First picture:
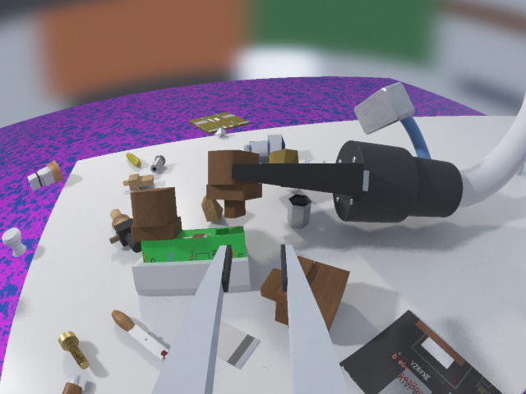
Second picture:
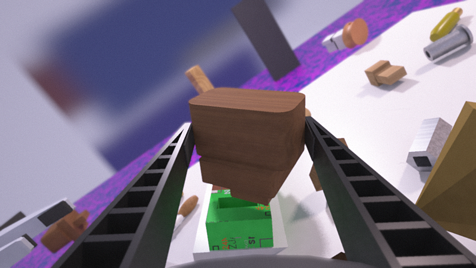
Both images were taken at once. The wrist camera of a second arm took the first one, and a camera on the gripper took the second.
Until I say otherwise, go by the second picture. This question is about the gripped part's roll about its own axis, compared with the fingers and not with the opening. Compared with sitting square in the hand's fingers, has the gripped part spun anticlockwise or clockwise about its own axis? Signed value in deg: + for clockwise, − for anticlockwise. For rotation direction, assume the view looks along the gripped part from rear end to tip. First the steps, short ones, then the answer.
Across its tip, its midline runs from [235, 192] to [270, 200]
Square in the fingers, that would run from [233, 197] to [272, 195]
So it's rolled about 27° clockwise
So: 27

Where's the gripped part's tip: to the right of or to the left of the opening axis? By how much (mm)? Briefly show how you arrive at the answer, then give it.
Tip at [252, 196], opening at [237, 201]
Gap along the axis ≈ 10.4 mm
Pushed straight in, it lands at [254, 212]
Its miss has a component of 15.6 px to the right
Scale that way ≈ 1.76 px/mm
Offset = 15.6 / 1.76 = 8.9 mm
So: right, 8.9 mm

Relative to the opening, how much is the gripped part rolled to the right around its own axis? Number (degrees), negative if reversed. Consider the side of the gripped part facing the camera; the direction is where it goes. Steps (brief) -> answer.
Across its tip, its midline runs from [235, 192] to [270, 200]
Matched to the opening, that would run from [233, 197] to [272, 195]
So it's rolled about 27° to the left
So: -27

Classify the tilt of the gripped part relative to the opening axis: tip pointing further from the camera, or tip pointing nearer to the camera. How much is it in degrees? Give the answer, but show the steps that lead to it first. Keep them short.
Tip at [252, 196]
50 mm back along its center line: [246, 107]
If it were straight, that would be at [244, 105]
The difference has a component of 1.8 px nearer to the camera
At about 0.57 px/mm, that's 1.8 / 0.57 = 3.2 mm
Its rear end leans asin(3.2 / 50) = 4° that way, so its tip points further from the camera
So: further, 4°

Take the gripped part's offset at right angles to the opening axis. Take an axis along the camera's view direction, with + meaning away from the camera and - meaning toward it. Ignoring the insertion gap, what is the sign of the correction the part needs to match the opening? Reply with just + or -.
+

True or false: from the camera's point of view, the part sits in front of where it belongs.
True
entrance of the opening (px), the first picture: [222, 231]
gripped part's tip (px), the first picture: [235, 216]
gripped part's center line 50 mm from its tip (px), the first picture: [234, 158]
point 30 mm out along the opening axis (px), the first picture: [219, 195]
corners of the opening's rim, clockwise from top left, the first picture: [216, 229], [229, 228], [229, 234], [215, 235]
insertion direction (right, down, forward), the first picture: [0.06, 0.99, 0.08]
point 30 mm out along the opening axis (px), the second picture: [232, 155]
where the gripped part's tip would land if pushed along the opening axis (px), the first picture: [236, 228]

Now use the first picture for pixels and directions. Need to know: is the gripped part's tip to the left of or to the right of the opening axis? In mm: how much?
right, 11.7 mm

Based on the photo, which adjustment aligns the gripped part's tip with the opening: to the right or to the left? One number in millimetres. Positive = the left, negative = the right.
11.7
